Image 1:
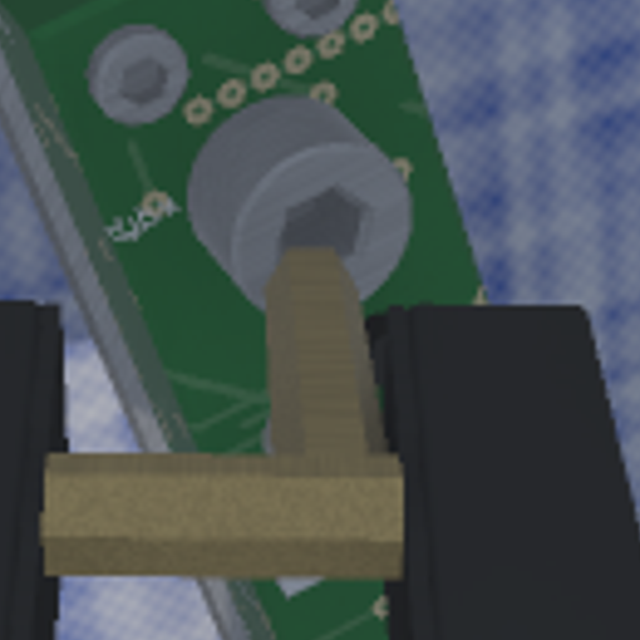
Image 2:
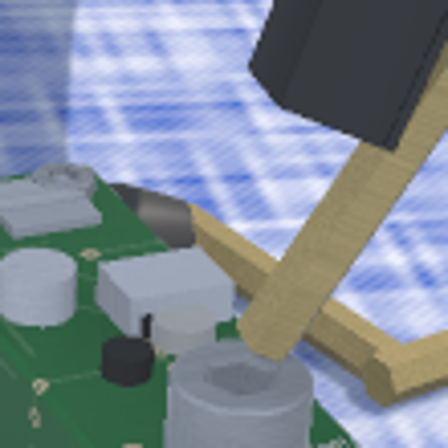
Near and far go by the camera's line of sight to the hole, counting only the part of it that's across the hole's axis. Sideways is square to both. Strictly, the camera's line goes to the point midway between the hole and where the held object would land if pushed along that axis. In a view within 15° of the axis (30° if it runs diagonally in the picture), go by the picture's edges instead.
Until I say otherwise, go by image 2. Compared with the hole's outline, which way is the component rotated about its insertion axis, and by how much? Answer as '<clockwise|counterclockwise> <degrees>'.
clockwise 22
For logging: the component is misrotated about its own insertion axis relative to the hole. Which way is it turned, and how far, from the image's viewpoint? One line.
clockwise 22 degrees
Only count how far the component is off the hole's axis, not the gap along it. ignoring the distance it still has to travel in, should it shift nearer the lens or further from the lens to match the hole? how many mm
nearer the lens, 2.4 mm
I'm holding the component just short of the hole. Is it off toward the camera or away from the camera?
It's off away from the camera.
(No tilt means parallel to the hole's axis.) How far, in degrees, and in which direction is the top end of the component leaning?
24° to the right
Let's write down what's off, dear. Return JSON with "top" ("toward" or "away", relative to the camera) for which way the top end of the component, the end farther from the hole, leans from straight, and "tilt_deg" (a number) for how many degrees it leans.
{"top": "toward", "tilt_deg": 10}
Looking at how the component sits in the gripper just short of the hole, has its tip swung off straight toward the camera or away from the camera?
Its tip has swung 10° away from the camera.
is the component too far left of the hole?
no
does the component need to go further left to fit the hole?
yes
